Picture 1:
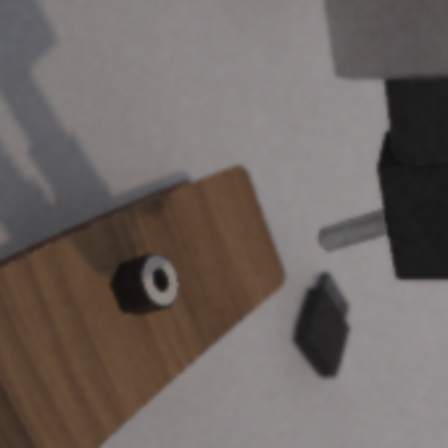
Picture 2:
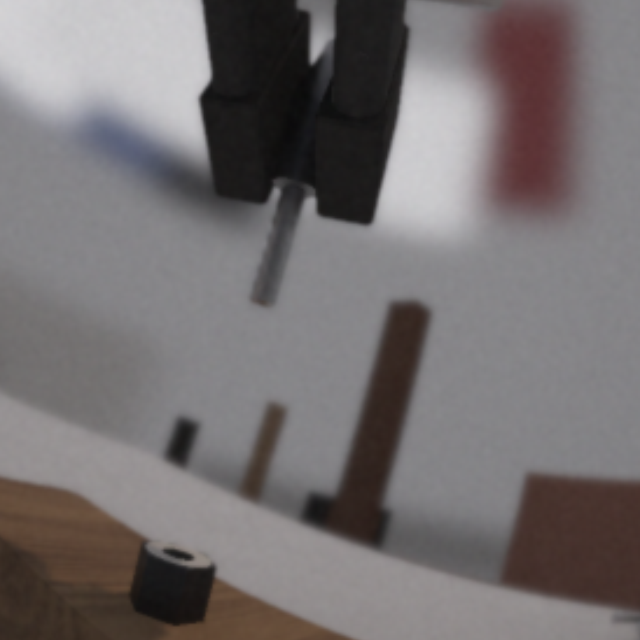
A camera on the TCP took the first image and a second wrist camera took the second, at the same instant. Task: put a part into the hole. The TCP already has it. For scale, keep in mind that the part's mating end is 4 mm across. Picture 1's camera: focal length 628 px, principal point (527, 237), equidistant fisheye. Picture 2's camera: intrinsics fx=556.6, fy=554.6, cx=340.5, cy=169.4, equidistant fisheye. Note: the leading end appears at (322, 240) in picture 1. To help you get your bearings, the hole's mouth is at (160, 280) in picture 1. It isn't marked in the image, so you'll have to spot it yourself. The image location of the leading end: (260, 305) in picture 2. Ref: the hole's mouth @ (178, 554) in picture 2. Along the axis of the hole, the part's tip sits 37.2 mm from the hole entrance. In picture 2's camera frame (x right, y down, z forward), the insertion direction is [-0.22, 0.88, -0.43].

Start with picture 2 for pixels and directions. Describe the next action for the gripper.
Tilt the part's back end 3° away from the camera, pivoting on its leading end. Move the part 2 mm left and 1 mm away from the camera. Then slide it straight in.
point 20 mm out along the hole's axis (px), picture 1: (241, 256)
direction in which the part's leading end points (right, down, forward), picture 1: [-0.94, 0.25, 0.23]
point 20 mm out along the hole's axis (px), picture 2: (213, 420)
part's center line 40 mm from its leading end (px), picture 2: (331, 67)
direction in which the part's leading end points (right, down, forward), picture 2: [-0.24, 0.89, -0.38]
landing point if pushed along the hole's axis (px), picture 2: (194, 560)
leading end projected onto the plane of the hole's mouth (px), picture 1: (155, 288)
